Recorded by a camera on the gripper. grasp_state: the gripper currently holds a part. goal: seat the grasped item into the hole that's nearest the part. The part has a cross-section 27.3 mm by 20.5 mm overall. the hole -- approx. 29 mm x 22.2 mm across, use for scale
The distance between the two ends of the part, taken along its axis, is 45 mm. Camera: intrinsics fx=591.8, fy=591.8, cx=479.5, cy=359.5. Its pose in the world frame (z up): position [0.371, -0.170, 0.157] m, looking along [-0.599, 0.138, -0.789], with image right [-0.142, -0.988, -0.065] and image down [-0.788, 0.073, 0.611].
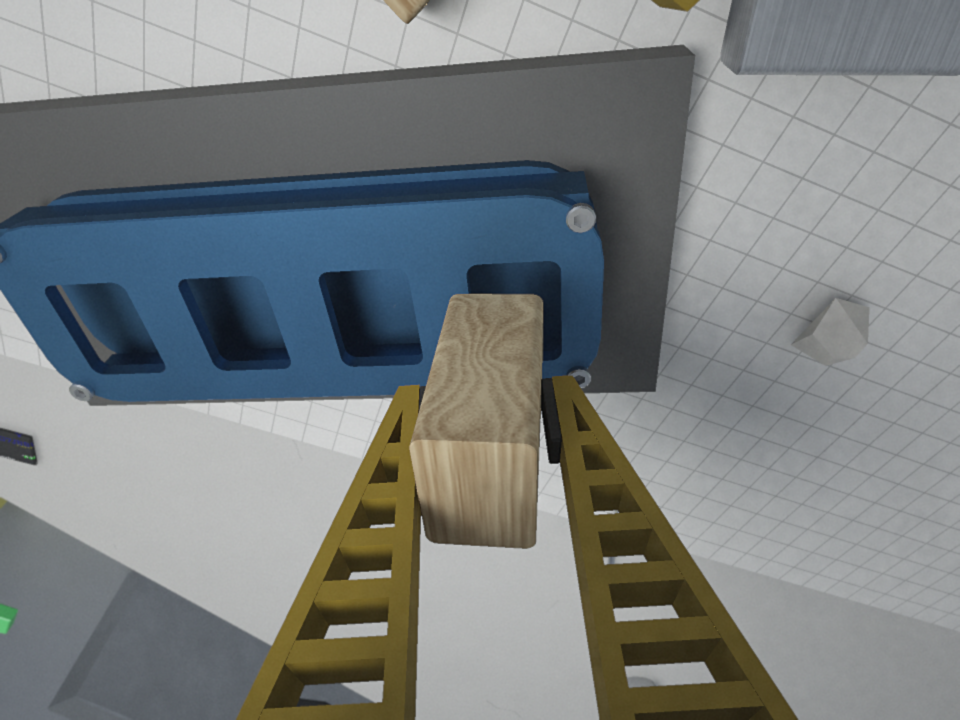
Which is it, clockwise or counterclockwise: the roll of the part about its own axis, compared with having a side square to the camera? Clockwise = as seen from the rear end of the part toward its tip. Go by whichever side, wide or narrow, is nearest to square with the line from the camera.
Counterclockwise

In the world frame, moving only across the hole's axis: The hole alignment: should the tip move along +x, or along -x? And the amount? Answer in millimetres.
-x, 0.1 mm

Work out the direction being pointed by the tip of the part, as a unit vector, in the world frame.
[-0.01, -0.04, -1.00]

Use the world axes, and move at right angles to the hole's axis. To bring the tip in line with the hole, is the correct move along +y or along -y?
-y

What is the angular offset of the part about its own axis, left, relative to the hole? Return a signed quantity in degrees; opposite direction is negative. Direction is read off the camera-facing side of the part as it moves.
-2

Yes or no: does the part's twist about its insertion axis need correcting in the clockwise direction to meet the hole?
No

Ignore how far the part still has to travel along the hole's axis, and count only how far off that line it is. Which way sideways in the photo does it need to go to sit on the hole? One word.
right

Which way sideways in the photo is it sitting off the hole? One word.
left

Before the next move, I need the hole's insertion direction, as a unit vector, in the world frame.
[0.00, 0.00, -1.00]

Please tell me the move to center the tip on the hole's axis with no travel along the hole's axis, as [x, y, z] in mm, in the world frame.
[-0.1, -4.0, 0.0]

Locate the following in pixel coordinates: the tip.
(497, 344)

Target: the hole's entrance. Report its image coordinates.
(516, 315)

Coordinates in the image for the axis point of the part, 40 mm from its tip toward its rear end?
(479, 476)

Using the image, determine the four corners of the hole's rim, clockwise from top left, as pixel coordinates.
(465, 265), (561, 260), (562, 360), (476, 363)

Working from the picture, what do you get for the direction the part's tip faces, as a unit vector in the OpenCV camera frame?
[0.11, -0.61, 0.79]

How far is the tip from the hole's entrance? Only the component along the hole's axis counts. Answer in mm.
11.9 mm

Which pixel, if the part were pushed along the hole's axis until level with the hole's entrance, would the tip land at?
(499, 316)

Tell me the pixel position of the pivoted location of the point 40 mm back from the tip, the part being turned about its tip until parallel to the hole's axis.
(488, 477)
